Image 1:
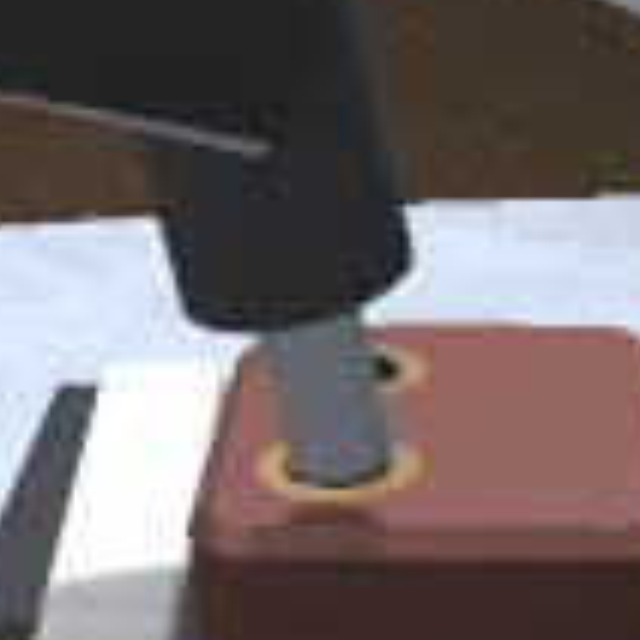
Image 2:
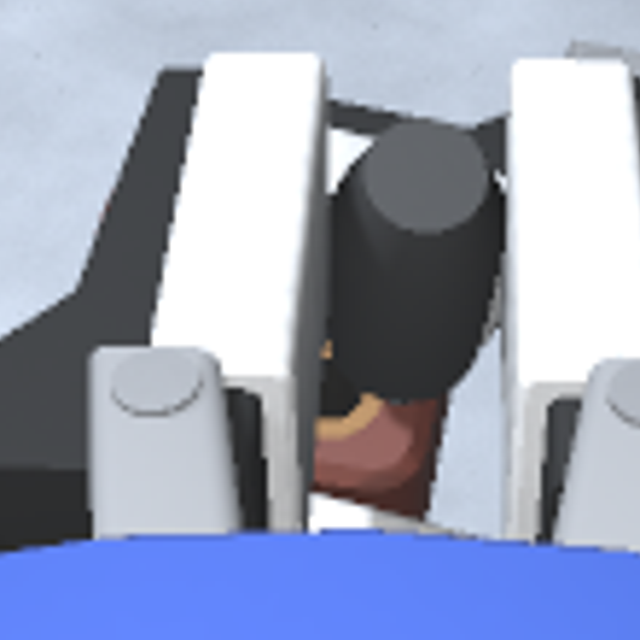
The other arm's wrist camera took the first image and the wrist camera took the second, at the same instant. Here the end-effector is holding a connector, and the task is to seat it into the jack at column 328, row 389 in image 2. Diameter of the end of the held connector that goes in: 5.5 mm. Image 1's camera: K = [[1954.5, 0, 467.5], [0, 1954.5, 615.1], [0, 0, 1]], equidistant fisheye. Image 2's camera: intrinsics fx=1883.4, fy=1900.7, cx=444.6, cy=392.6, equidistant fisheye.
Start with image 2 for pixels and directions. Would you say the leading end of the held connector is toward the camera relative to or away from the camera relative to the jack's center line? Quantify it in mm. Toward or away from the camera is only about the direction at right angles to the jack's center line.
Toward, 1 mm
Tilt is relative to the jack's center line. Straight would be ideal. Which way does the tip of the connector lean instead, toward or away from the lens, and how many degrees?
Away from the lens, 11°
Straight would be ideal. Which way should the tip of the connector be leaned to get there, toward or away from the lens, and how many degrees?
Toward the lens, 11°
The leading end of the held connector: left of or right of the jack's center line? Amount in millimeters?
Right, 6 mm
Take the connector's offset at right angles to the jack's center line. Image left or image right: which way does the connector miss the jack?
Image right
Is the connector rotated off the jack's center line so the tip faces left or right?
Left
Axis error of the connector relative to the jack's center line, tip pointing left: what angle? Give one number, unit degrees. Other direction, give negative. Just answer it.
2
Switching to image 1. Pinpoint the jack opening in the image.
(337, 466)
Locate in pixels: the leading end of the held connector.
(344, 467)
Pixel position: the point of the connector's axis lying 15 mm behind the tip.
(279, 204)
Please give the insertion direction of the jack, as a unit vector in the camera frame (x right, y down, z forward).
[0.00, 0.87, 0.49]
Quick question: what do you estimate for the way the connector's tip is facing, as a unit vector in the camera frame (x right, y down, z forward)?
[0.18, 0.81, 0.55]
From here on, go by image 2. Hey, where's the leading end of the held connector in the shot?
(398, 375)
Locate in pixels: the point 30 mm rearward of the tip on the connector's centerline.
(418, 228)
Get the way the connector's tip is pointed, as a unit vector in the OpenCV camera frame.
[-0.07, 0.31, 0.95]
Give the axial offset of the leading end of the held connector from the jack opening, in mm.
3 mm
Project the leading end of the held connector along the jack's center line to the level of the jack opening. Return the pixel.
(398, 391)
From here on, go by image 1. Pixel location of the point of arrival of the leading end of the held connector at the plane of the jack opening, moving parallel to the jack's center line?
(346, 511)
